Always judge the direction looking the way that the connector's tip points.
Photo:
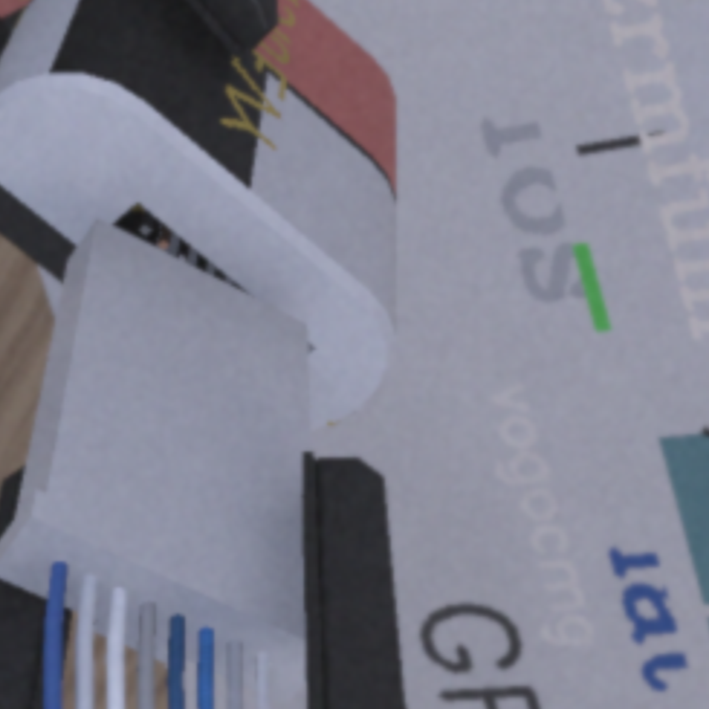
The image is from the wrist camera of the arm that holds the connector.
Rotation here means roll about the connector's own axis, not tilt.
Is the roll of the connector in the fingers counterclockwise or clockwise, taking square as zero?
clockwise

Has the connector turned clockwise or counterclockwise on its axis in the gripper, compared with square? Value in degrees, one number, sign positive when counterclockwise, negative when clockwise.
-32
